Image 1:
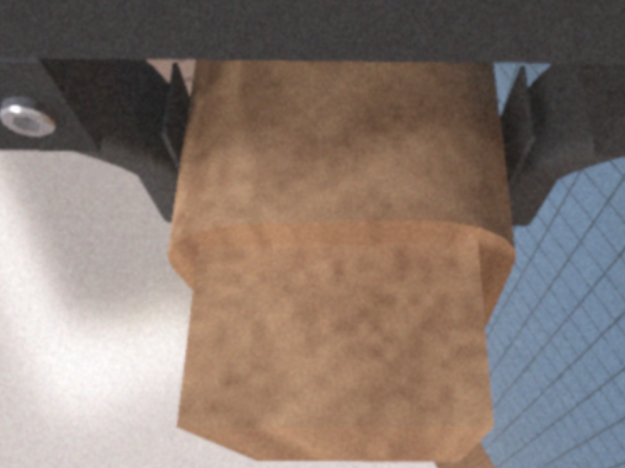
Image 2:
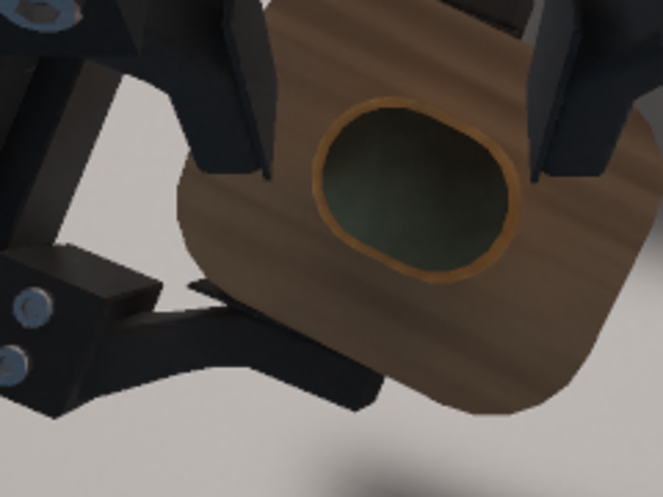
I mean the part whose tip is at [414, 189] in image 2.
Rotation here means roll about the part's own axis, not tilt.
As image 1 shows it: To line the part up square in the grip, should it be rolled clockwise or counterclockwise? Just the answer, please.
Clockwise

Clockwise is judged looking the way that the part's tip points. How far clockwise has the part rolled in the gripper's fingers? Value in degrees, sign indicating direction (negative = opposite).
-4.5

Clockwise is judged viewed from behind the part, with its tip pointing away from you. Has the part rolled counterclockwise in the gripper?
Yes
